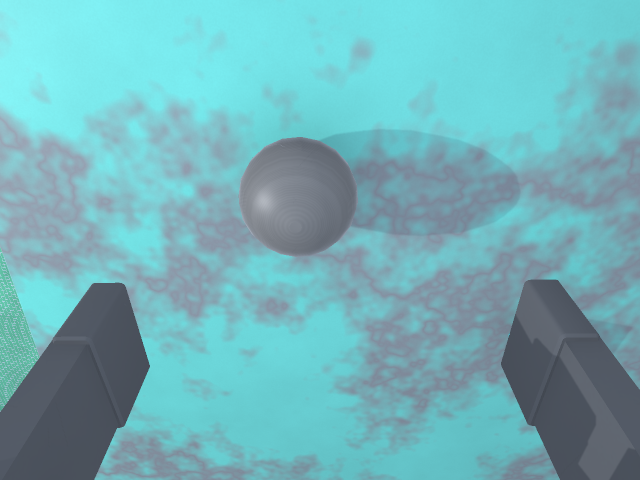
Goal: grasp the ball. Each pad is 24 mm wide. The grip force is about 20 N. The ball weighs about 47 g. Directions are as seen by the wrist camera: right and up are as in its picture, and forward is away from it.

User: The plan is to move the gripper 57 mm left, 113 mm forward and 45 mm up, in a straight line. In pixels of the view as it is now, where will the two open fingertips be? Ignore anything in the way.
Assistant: [117, 190] and [293, 188]

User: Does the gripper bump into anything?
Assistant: Yes

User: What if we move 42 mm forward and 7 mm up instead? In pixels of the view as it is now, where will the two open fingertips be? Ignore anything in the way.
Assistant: [191, 280] and [455, 278]

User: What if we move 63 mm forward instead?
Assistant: [208, 294] and [437, 292]
